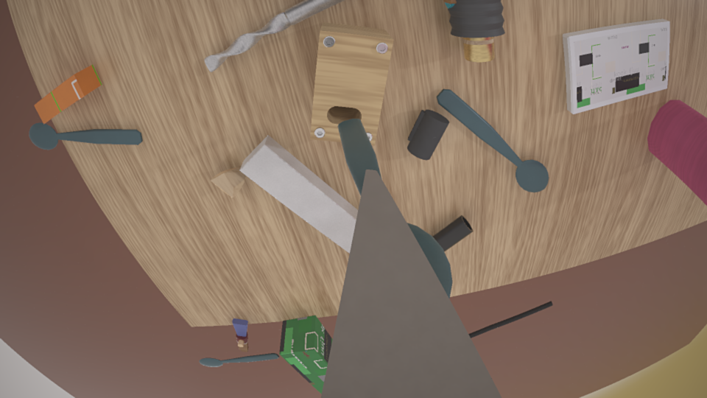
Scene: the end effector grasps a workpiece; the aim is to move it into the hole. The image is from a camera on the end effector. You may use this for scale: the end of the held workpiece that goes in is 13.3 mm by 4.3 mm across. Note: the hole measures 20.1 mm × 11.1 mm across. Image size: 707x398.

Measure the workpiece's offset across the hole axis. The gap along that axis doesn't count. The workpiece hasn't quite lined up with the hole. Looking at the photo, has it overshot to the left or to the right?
It has overshot to the right.

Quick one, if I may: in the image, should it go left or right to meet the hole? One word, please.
left

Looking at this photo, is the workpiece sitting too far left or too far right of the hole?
It's sitting too far right.

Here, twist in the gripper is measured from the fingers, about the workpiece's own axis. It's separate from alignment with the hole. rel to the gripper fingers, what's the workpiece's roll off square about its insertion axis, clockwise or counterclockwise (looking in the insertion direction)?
counterclockwise

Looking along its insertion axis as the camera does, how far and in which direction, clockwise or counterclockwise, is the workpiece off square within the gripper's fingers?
It's 20.4° counterclockwise off square in the fingers.

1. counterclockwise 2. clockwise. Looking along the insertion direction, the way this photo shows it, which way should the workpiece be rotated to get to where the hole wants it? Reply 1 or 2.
2

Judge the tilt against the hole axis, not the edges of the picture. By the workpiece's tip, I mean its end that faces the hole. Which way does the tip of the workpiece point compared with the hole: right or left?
Left

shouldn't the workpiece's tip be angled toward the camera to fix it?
yes
